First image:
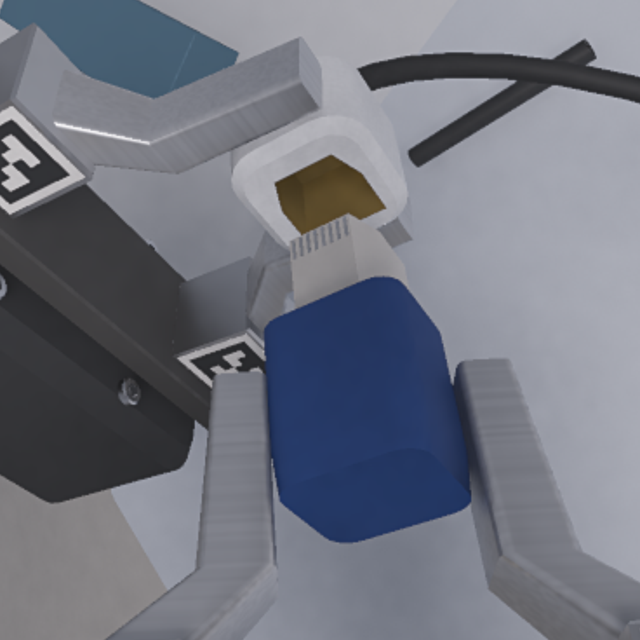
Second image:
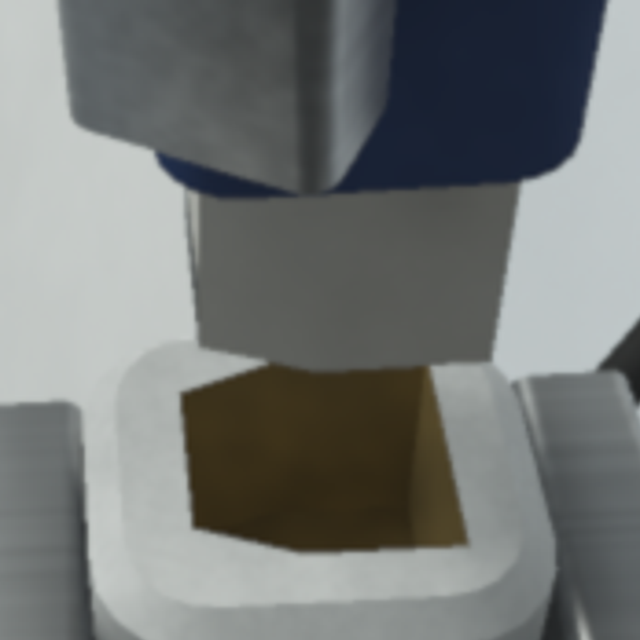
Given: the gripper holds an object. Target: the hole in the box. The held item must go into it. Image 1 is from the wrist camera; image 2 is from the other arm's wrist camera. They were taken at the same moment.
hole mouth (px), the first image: [325, 198]
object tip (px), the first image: [341, 254]
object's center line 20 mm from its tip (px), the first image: [357, 371]
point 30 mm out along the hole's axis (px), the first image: [346, 361]
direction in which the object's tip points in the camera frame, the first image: [-0.02, -0.76, 0.65]
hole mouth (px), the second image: [316, 451]
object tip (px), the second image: [328, 276]
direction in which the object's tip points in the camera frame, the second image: [0.08, 0.68, 0.73]
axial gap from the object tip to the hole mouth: 12.0 mm
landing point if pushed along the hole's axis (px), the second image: [317, 434]
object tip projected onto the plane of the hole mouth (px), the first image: [333, 196]

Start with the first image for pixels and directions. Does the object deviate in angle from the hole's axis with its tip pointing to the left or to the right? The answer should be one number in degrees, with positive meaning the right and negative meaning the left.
0

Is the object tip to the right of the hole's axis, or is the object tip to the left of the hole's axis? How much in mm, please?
1.2 mm right

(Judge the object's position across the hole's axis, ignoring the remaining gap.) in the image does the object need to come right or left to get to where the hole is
left

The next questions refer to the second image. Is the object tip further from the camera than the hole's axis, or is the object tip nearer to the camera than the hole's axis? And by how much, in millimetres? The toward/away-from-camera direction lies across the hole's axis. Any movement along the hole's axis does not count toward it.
1.2 mm further

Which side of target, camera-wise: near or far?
Far.
